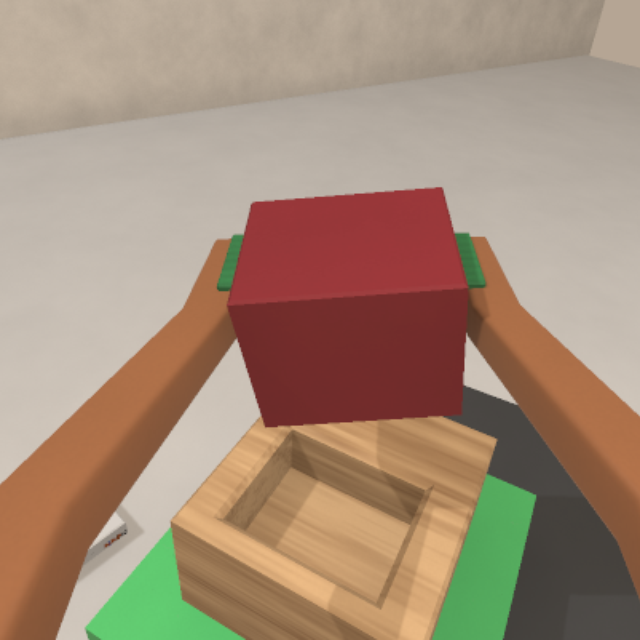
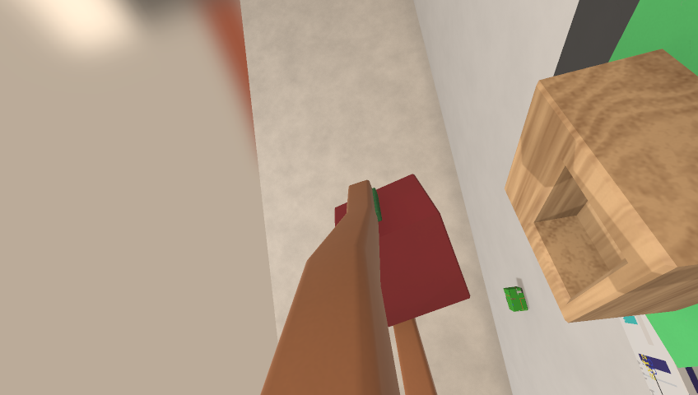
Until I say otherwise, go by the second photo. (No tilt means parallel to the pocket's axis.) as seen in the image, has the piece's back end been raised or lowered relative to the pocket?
it's been lowered.

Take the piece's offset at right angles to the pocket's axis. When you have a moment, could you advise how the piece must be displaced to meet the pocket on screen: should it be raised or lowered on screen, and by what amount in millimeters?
Lowered, 10.4 mm

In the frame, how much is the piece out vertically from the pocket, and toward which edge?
10.4 mm, toward the top edge

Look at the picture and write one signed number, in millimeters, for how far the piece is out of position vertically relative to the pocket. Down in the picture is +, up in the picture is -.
-10.4 mm

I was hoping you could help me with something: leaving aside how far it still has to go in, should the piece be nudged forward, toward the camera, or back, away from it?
forward
